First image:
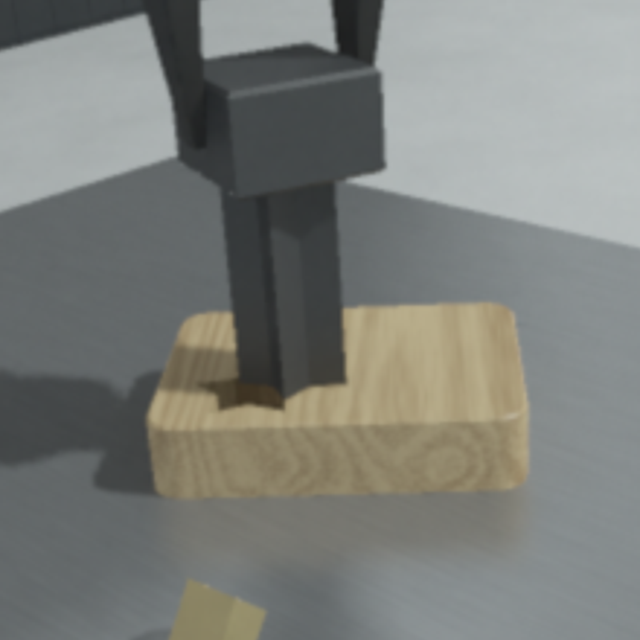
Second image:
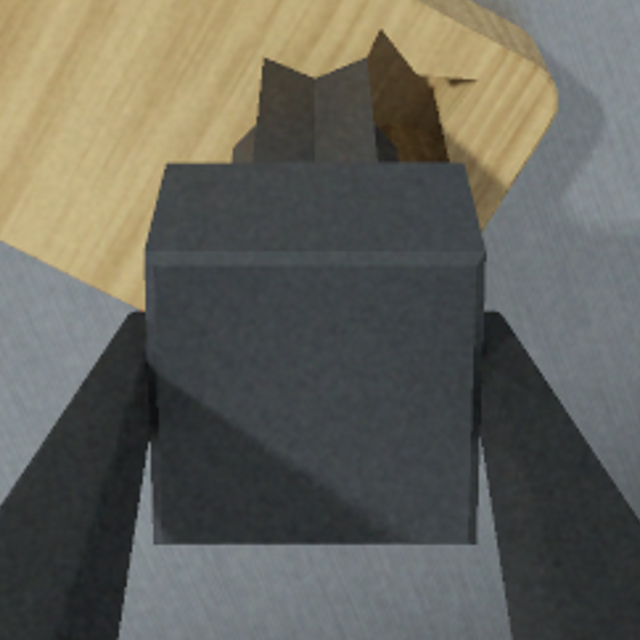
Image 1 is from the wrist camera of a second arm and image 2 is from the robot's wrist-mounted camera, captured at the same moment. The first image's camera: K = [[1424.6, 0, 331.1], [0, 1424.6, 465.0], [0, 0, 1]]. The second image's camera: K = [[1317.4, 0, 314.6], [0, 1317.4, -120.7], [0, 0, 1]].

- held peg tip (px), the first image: (296, 376)
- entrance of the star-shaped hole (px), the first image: (251, 389)
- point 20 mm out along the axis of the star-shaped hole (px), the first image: (243, 301)
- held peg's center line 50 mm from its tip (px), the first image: (278, 147)
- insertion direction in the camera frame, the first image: [0.06, 0.88, 0.47]
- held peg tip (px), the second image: (315, 123)
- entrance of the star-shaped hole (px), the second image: (390, 117)
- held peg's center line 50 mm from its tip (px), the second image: (315, 314)
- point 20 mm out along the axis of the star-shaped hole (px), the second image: (399, 180)
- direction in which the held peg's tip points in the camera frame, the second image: [0.00, -0.23, 0.97]
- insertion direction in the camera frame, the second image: [0.00, -0.23, 0.97]
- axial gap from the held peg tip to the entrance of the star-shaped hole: 0.2 mm
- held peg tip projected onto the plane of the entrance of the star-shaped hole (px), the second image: (315, 122)
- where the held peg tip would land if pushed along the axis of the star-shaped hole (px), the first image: (296, 376)
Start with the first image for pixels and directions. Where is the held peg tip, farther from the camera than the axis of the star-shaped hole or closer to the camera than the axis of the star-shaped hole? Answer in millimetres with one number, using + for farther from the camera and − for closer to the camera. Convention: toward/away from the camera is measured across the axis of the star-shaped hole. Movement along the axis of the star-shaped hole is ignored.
4.8
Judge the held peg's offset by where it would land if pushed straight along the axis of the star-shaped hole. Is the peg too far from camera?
Yes
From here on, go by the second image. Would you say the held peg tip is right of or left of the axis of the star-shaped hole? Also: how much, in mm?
left, 10.9 mm
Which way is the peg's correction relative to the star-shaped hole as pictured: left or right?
Right
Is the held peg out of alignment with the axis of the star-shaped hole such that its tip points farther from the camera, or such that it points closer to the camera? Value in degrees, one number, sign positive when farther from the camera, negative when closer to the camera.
0
